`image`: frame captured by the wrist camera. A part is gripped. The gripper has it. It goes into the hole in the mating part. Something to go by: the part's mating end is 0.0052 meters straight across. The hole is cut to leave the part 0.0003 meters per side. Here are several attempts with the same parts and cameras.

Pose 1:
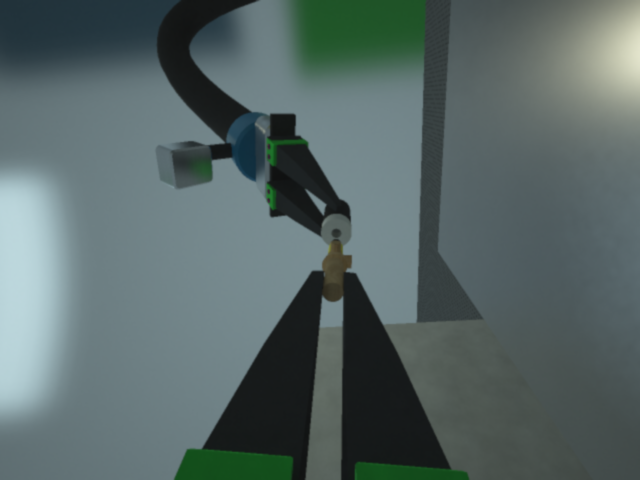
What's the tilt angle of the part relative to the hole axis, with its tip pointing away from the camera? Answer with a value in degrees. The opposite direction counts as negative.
+7.3
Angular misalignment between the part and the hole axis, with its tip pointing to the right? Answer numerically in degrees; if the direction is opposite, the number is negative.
+0.4
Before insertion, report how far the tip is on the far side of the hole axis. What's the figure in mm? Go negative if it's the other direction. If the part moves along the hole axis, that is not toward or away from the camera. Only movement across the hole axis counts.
+0.1
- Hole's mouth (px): [336, 233]

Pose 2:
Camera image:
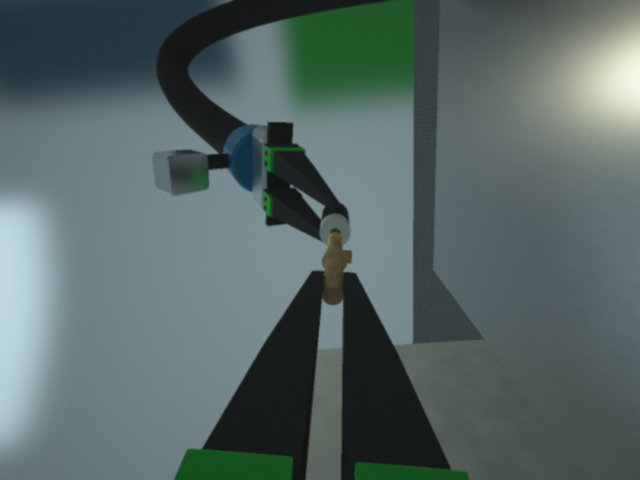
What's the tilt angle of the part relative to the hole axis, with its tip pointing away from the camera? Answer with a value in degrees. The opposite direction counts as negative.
-4.3
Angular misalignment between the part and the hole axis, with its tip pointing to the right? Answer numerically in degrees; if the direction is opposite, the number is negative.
+1.1
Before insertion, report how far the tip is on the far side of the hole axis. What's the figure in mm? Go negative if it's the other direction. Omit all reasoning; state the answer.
-3.6
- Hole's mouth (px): [335, 232]

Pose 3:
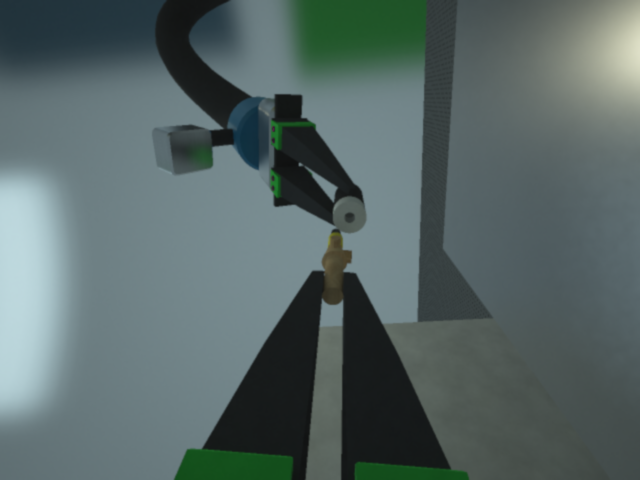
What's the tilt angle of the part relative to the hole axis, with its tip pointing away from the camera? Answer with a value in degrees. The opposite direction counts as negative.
0.0
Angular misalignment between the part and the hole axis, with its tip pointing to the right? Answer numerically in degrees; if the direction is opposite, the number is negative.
0.0
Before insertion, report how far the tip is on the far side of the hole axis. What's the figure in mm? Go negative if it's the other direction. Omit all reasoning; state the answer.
+8.4
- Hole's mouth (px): [349, 217]

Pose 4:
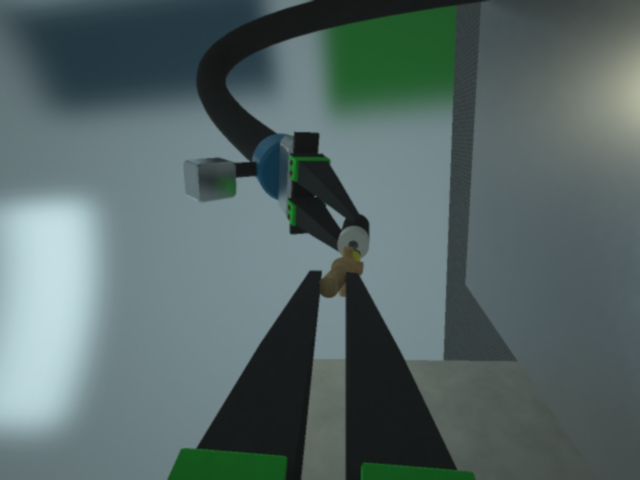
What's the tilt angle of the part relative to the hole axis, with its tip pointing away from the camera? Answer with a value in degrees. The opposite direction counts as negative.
+7.9
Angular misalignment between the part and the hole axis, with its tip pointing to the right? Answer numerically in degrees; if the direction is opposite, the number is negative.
+8.4
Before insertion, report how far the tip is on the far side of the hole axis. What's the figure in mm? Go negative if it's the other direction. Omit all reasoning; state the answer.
+2.1
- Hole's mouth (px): [353, 245]

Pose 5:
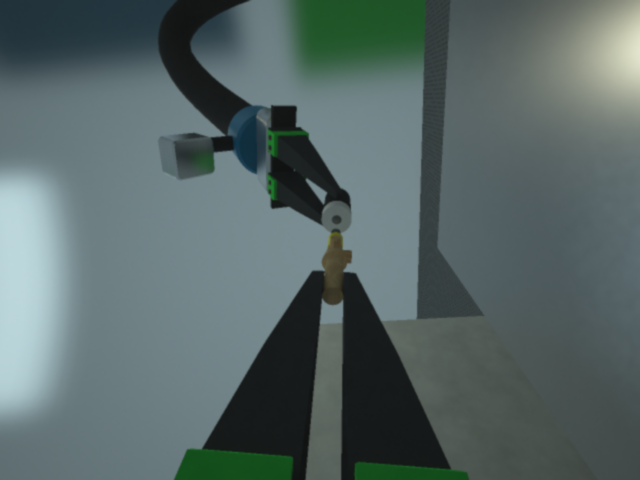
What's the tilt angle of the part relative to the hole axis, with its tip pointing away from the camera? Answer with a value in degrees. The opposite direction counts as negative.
0.0
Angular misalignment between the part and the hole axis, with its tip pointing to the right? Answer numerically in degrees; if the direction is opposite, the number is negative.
0.0
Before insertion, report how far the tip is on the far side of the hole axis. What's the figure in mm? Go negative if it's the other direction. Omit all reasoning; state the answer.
0.0
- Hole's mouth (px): [336, 219]

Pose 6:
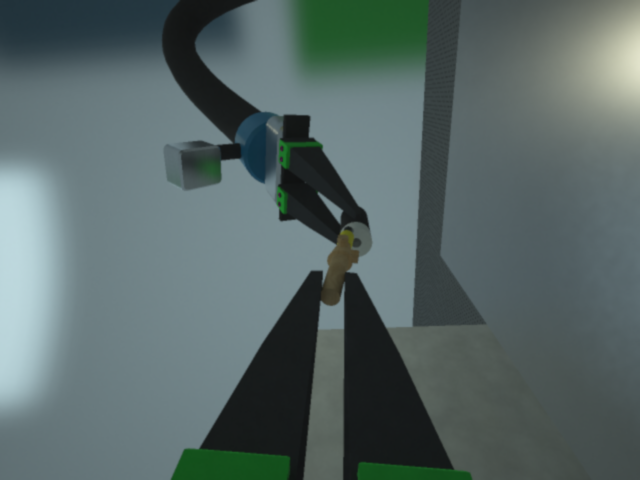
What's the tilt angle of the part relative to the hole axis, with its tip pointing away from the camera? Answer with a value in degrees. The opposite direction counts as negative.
-1.3
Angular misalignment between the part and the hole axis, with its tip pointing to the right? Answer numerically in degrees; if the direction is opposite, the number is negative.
+7.5
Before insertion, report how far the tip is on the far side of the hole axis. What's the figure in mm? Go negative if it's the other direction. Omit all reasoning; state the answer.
-9.0
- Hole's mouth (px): [356, 242]

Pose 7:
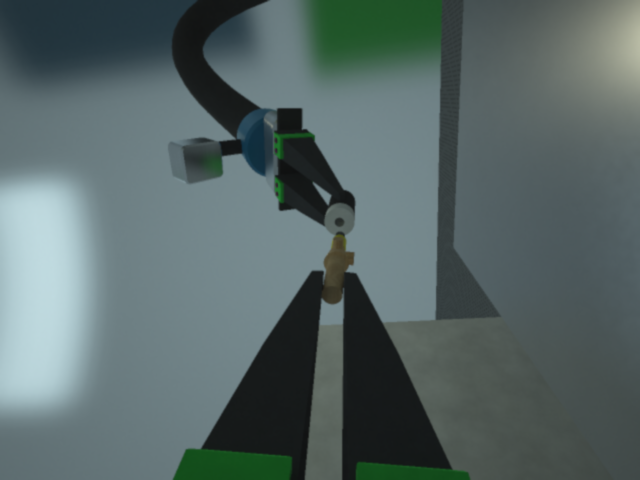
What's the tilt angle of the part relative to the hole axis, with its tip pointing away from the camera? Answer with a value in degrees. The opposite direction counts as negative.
+2.2
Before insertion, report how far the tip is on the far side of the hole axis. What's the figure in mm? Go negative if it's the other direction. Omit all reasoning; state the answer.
+0.4
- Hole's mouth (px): [339, 222]
